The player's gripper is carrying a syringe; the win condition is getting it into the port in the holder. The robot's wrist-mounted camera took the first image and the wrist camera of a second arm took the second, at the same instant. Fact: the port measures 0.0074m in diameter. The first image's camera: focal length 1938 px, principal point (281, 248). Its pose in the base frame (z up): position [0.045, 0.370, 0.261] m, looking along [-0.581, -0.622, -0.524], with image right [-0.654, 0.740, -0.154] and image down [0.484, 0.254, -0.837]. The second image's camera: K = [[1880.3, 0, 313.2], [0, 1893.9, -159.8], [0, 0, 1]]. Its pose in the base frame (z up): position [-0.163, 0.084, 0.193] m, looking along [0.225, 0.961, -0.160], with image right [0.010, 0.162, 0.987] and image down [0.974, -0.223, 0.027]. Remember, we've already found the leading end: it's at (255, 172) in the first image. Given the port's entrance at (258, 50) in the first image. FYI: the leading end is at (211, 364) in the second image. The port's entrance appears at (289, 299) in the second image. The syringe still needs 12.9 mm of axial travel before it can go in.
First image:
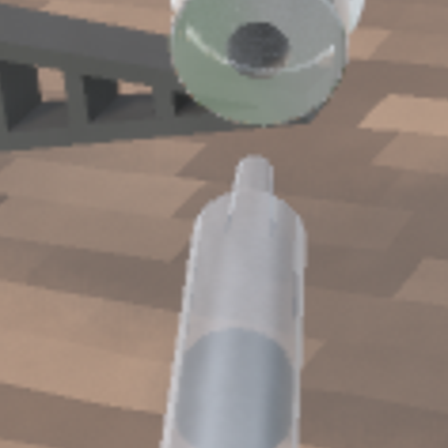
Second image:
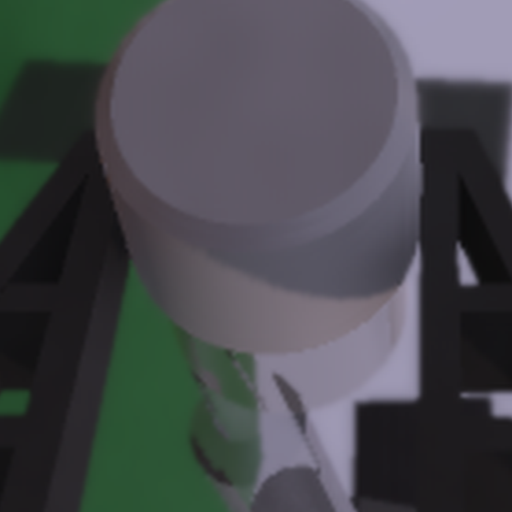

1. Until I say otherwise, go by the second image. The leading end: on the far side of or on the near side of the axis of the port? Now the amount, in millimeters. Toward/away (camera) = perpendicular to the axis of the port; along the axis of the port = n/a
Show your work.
The second image: leading end at (211, 364), port at (289, 299)
The first image: leading end at (255, 172), port at (258, 50)
Let g be the gap along the axis, d the offset away from the second image's camera, and s the offset to the right in the second image
s ≈ -7.7 mm
In the second image it looks 4.3 mm out along the axis: 0.44 g - 0.9 d - 0.05 s = 4.3
In the first image it looks 13.1 mm out along the axis: 0.49 g + 0.05 d - 0.87 s = 13.1
Solving: g = 12.9 mm, d = 1.9 mm
So: Far side, 1.9 mm

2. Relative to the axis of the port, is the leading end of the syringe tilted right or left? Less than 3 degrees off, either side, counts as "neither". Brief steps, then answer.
Leading end at (211, 364)
30 mm back along its center line: (275, 476)
If it were straight, that would be at (243, 487)
The difference has a component of 33.7 px right
At about 9.83 px/mm, that's 33.7 / 9.83 = 3.4 mm
Its tail end leans asin(3.4 / 30) = 7° that way, so its leading end points left
So: Left

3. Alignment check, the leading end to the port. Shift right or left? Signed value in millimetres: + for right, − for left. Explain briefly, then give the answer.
Leading end at (211, 364), port at (289, 299)
Gap along the axis ≈ 12.9 mm
Pushed straight in, it lands at (195, 300)
Its miss has a component of 92.0 px left
Scale that way ≈ 11.9 px/mm
Offset = 92.0 / 11.9 = 7.7 mm
So: 7.7

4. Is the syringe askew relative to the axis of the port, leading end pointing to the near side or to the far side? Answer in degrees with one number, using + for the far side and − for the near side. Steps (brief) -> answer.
Leading end at (211, 364)
30 mm back along its center line: (275, 476)
If it were straight, that would be at (243, 487)
The difference has a component of 1.6 px to the far side
At about 9.65 px/mm, that's 1.6 / 9.65 = 0.2 mm
Its tail end leans asin(0.2 / 30) = 0° that way
So: 0
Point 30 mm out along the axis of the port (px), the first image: (238, 197)
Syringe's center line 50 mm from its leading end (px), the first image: (231, 427)
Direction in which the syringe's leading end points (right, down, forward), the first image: [0.03, -0.48, 0.88]
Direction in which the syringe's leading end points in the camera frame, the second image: [-0.18, -0.60, -0.78]
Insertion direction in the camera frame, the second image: [-0.07, -0.63, -0.77]
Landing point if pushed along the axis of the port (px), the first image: (263, 111)
